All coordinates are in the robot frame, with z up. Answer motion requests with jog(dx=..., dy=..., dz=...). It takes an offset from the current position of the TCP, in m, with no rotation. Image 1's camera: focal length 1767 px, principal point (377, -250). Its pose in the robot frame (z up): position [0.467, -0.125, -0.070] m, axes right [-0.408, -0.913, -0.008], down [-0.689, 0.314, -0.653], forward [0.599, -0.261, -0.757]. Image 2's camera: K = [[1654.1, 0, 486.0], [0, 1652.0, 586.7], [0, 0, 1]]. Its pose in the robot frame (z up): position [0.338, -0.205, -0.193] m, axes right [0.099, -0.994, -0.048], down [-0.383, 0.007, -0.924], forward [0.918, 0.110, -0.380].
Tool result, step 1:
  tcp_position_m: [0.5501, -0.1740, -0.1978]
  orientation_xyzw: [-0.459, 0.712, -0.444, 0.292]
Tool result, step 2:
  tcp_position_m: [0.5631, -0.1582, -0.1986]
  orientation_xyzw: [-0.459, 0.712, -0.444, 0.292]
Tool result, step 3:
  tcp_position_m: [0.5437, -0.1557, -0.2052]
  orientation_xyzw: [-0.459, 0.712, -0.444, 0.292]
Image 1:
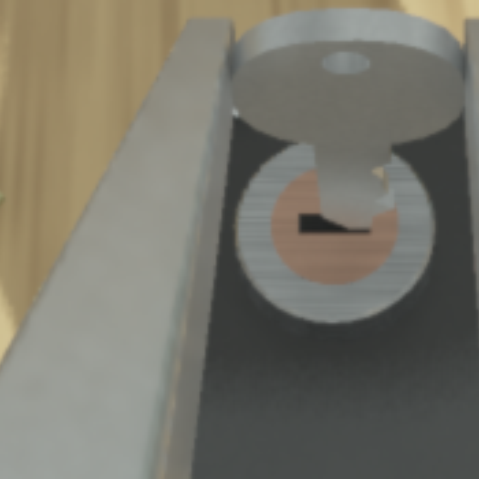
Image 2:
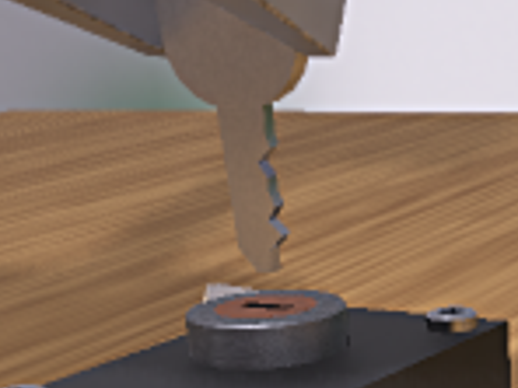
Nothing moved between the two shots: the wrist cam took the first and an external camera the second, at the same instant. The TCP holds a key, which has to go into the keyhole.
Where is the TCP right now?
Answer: [0.5437, -0.1557, -0.2052]
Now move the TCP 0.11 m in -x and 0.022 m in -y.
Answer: jog(dx=-0.1100, dy=-0.0220, dz=0.0000)
